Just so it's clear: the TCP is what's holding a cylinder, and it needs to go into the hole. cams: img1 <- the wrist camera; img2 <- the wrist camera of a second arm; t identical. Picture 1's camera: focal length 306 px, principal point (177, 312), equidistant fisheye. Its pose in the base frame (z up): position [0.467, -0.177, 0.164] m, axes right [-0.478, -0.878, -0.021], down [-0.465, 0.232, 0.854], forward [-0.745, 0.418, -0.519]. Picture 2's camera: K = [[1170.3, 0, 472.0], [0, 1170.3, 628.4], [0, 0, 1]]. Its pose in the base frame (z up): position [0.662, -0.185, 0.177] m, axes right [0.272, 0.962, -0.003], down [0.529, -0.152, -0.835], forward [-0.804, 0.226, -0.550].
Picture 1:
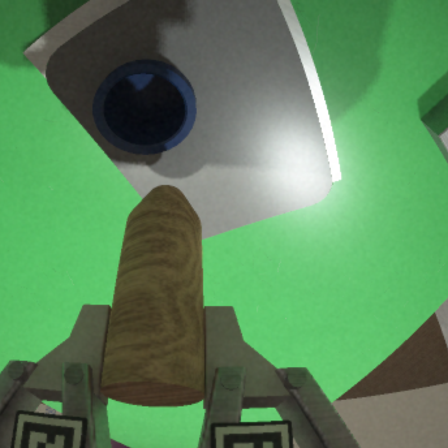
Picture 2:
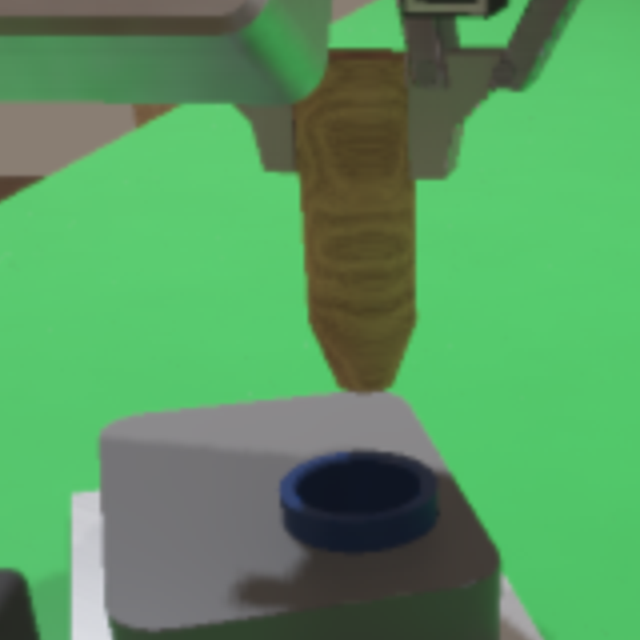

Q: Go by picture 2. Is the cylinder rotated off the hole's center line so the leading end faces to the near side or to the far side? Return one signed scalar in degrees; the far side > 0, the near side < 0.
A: -2
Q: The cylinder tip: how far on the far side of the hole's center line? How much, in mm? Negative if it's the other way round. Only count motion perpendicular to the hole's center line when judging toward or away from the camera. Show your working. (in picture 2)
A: Picture 2: leading end at (365, 383), hole at (358, 484)
Picture 1: leading end at (166, 199), hole at (143, 111)
Let g be the gap along the axis, d the offset away from picture 2's camera, and s the offset to the right in picture 2
s ≈ 2.7 mm
In picture 2 it looks 22.7 mm out along the axis: 0.9 g + 0.44 d = 22.7
In picture 1 it looks 16.1 mm across the axis (right is positive): 0.61 d - 0.79 s = 16.1
Solving: g = 10.6 mm, d = 29.9 mm
Final answer: 29.9
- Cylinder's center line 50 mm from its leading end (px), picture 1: (156, 327)
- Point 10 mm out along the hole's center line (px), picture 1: (140, 123)
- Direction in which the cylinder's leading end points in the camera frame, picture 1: [0.03, -0.87, 0.49]
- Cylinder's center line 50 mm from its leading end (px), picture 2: (356, 150)
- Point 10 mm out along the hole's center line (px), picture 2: (356, 440)
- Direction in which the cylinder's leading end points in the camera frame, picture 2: [-0.01, 0.85, 0.53]
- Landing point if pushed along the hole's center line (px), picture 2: (367, 426)
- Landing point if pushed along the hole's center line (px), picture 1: (167, 182)
